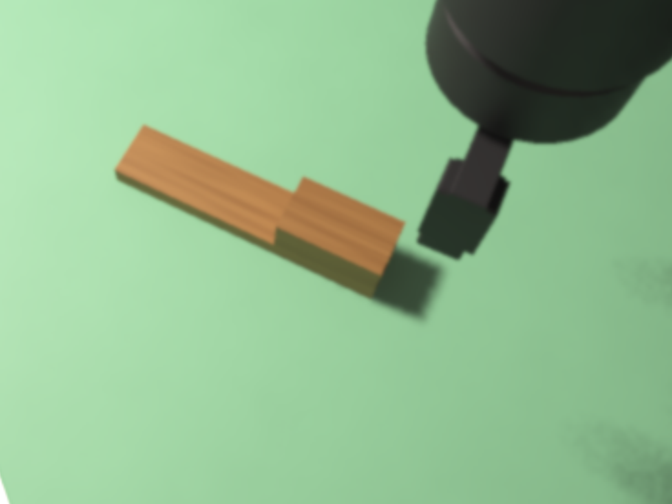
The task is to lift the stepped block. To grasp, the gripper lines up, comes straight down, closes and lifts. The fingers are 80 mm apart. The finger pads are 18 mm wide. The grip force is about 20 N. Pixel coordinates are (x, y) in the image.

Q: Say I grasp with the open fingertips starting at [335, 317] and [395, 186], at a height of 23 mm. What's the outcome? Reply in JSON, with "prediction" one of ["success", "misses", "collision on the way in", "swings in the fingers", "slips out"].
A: {"prediction": "success"}
